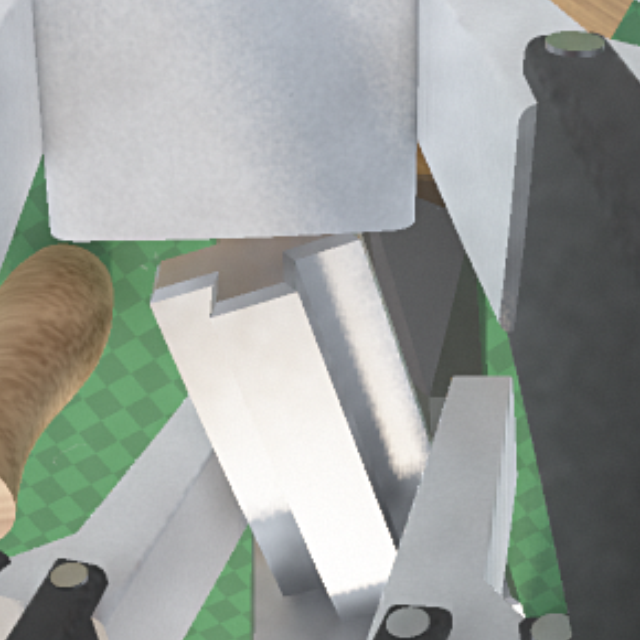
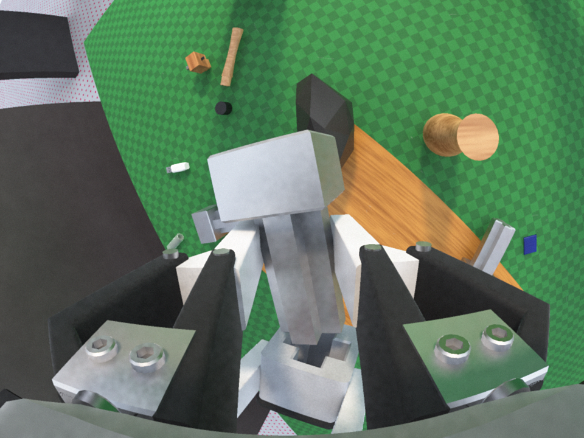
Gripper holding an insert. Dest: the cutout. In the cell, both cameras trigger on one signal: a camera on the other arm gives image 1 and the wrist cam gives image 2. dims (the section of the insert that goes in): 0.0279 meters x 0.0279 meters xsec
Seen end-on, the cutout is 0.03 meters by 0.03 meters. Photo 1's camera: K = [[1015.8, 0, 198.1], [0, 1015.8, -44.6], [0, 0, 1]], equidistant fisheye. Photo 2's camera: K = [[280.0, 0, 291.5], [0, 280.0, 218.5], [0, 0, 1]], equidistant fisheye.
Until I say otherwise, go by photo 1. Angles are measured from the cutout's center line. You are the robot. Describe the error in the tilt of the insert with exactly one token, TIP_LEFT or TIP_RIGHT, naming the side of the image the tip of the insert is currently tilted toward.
TIP_LEFT

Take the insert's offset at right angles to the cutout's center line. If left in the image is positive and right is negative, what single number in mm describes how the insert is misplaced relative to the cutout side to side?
-2.2 mm

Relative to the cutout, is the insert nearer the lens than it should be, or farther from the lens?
Nearer
